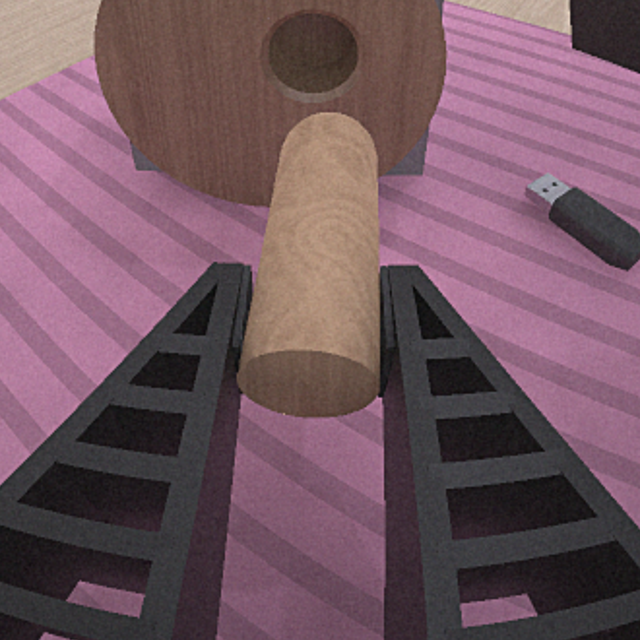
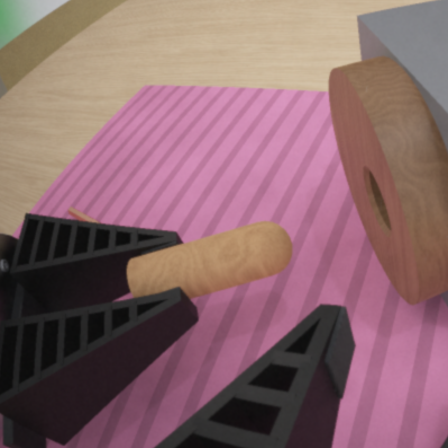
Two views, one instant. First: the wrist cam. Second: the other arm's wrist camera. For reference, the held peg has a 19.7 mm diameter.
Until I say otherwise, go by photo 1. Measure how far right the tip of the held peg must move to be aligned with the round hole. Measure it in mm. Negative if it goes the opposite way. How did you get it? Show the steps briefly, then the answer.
Tip at (330, 133), round hole at (312, 58)
Gap along the axis ≈ 34.7 mm
Pushed straight in, it lands at (328, 58)
Its miss has a component of 15.7 px right
Scale that way ≈ 3.72 px/mm
Offset = 15.7 / 3.72 = 4.2 mm
Answer: -4.2

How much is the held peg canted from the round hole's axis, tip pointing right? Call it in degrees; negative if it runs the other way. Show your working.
Tip at (330, 133)
50 mm back along its center line: (314, 322)
If it were straight, that would be at (332, 323)
The difference has a component of 18.3 px left
At about 6.66 px/mm, that's 18.3 / 6.66 = 2.7 mm
Its rear end leans asin(2.7 / 50) = 3° that way, so its tip points right
Answer: +3
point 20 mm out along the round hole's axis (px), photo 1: (312, 97)
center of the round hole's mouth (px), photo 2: (376, 202)
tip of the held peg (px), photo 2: (290, 241)
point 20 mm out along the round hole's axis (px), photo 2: (326, 219)
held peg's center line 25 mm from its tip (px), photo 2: (226, 260)
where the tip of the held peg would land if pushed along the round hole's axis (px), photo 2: (380, 209)
